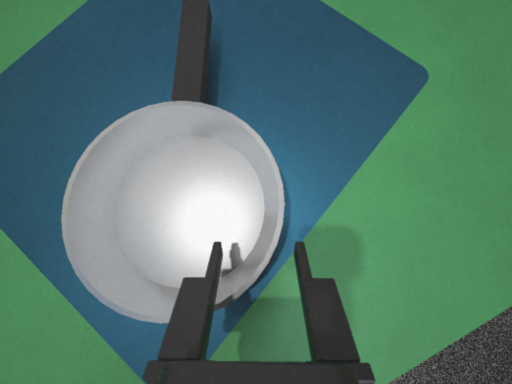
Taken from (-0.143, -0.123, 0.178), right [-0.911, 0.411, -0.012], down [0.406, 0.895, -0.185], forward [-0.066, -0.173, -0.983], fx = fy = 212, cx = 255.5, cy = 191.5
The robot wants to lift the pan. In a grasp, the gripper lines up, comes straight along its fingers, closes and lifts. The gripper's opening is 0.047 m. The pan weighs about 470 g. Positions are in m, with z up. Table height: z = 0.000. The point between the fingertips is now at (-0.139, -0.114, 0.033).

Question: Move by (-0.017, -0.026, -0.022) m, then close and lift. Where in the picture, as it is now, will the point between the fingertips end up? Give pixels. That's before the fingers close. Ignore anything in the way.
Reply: (264, 205)

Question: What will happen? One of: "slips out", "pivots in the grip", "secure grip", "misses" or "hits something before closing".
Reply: pivots in the grip
